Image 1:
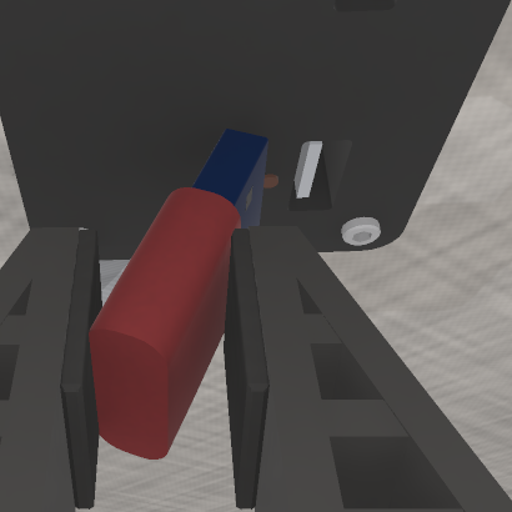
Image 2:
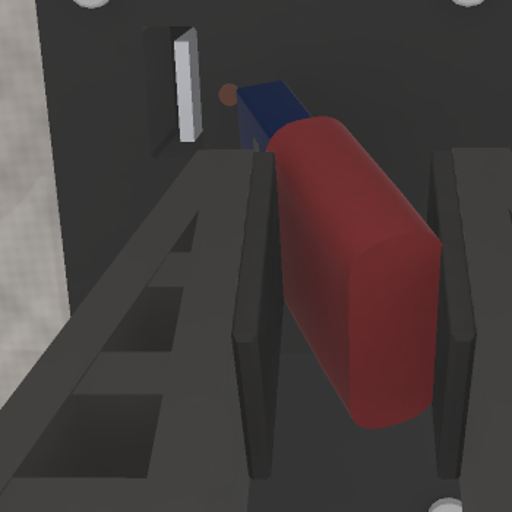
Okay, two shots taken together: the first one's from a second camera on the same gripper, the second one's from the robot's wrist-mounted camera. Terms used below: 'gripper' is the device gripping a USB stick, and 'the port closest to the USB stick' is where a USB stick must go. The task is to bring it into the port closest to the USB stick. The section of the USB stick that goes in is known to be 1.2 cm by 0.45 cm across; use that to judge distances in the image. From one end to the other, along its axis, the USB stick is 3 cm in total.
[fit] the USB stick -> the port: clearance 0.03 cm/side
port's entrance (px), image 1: x=318, y=177
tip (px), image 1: x=243, y=179
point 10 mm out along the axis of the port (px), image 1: x=330, y=256
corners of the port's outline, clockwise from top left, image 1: x=303, y=141, x=353, y=139, x=331, y=209, x=287, y=211
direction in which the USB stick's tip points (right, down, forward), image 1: [0.39, -0.69, 0.61]
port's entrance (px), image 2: x=173, y=94
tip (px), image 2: x=263, y=142
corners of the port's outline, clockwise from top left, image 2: x=140, y=26, x=196, y=26, x=204, y=159, x=151, y=159
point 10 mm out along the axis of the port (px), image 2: x=148, y=119
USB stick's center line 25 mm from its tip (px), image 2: x=369, y=296
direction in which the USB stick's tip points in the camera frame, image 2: [-0.36, -0.52, 0.78]
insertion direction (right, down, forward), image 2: [0.06, -0.34, 0.94]
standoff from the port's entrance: 2.7 mm
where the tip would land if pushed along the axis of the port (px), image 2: x=266, y=135
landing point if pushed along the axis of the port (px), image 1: x=241, y=158
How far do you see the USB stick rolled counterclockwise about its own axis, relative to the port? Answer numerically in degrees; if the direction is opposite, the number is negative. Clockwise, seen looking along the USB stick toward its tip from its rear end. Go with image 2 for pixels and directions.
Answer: 3
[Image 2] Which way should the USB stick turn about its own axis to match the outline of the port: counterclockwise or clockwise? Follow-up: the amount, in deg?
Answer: clockwise, 3°
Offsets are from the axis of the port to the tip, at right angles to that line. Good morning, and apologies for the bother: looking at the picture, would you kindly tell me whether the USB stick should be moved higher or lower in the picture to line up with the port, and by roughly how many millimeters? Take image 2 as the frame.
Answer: Higher, by 3.8 mm
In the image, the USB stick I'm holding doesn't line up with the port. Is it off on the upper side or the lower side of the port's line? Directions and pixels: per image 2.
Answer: lower
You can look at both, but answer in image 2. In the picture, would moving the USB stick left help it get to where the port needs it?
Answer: Yes
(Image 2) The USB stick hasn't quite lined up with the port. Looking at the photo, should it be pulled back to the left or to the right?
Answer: It should be pulled back to the left.
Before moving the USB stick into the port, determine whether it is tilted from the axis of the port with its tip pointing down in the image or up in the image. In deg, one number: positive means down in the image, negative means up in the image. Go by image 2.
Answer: -13
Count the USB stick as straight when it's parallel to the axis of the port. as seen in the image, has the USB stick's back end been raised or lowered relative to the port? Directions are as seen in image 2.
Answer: it's been lowered.
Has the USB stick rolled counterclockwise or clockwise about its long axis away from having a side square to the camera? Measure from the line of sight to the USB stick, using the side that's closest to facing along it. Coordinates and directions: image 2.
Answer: clockwise
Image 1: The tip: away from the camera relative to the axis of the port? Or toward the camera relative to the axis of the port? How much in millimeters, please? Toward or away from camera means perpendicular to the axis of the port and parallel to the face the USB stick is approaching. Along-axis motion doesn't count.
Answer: toward, 5.6 mm
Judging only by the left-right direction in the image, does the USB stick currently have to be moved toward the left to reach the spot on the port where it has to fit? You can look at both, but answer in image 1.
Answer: No
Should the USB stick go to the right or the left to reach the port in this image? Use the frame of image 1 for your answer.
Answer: The right
